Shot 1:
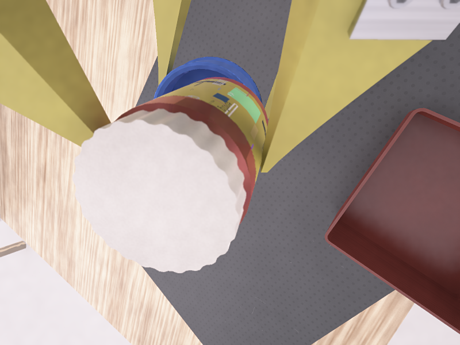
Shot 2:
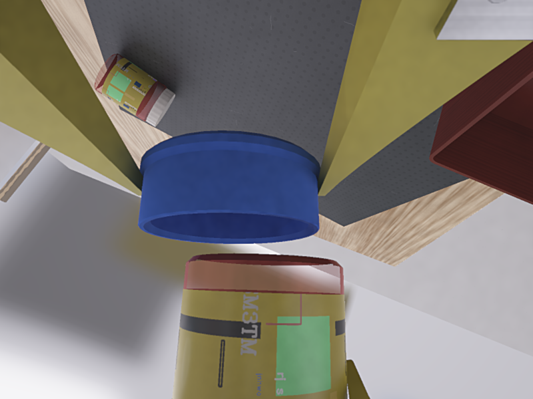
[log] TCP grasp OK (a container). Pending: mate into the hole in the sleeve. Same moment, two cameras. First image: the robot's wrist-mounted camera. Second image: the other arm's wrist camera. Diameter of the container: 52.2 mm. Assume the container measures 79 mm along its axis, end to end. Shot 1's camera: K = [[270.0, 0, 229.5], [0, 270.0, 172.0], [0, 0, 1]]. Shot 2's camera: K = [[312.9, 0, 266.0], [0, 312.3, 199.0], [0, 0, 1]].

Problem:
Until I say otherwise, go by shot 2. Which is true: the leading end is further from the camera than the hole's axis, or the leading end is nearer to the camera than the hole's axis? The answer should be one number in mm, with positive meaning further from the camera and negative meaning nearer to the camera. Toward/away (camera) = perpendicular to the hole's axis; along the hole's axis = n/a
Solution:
-4
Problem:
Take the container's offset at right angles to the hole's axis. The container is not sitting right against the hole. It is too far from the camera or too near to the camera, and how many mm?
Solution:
Too near to the camera, by 4 mm.
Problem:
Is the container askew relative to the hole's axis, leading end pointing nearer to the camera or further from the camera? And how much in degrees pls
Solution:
Nearer, 1 degree
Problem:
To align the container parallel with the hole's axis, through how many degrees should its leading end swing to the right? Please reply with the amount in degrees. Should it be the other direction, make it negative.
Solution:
-2
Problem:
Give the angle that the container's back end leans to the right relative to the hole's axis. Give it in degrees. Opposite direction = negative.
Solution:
-2
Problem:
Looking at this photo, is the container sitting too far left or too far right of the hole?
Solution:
It's sitting too far right.
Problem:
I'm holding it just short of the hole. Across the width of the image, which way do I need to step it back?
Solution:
To the left.
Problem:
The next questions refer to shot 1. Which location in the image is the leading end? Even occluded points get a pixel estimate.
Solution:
(220, 127)
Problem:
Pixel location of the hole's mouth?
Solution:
(203, 120)
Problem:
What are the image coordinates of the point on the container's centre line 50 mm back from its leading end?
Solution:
(187, 165)
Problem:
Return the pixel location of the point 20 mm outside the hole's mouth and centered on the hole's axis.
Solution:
(192, 130)
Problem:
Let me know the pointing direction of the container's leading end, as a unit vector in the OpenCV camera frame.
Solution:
[0.21, -0.43, 0.88]
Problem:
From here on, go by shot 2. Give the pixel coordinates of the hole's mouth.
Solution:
(231, 232)
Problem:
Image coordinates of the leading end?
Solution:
(264, 260)
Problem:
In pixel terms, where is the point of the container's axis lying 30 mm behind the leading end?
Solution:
(261, 356)
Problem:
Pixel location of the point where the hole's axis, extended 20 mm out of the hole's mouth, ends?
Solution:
(229, 289)
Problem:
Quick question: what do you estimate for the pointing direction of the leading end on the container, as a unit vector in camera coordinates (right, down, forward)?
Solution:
[0.03, -0.96, 0.27]
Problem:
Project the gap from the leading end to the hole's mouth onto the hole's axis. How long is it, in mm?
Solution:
10 mm
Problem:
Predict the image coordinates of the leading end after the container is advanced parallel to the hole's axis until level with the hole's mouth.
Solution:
(264, 230)
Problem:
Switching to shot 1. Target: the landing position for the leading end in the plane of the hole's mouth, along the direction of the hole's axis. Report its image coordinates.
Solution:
(224, 122)
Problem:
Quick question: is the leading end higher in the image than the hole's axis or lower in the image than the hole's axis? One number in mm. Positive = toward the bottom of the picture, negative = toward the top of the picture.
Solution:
+1
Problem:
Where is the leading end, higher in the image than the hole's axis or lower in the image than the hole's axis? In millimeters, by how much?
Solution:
Lower, 1 mm
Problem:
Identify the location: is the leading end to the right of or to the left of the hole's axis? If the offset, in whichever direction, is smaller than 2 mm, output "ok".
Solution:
Right
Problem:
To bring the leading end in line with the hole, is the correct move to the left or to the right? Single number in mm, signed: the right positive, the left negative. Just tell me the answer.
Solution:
-12
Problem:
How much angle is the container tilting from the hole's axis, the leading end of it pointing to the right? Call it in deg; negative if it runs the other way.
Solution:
+2
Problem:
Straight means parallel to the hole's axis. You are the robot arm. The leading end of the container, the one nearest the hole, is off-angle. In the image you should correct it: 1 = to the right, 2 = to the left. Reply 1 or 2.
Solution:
2
